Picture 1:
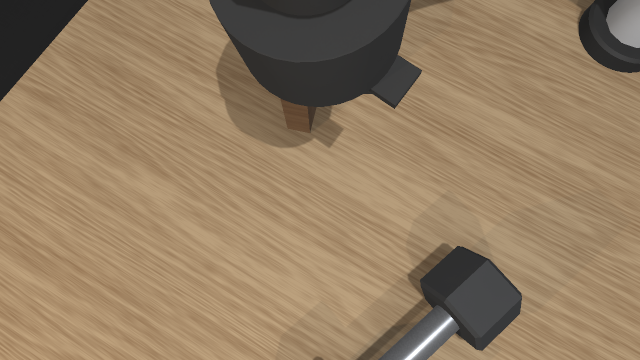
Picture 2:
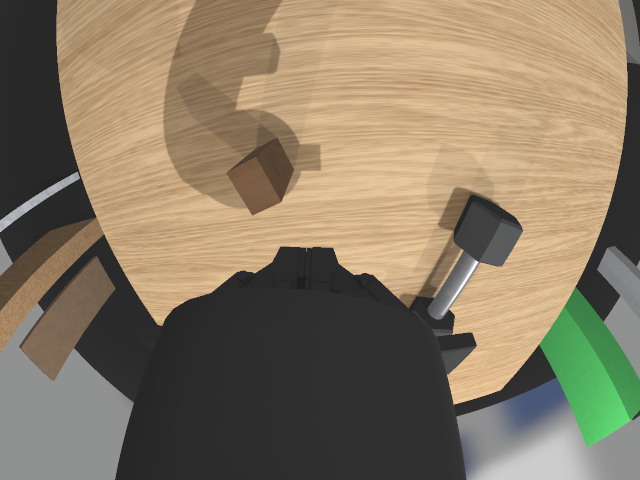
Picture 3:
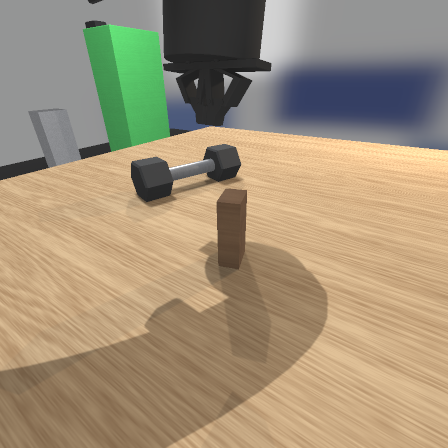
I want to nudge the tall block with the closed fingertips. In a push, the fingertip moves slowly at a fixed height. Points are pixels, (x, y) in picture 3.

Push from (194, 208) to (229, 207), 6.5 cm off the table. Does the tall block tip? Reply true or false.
true

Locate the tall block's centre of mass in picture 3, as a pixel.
(232, 229)
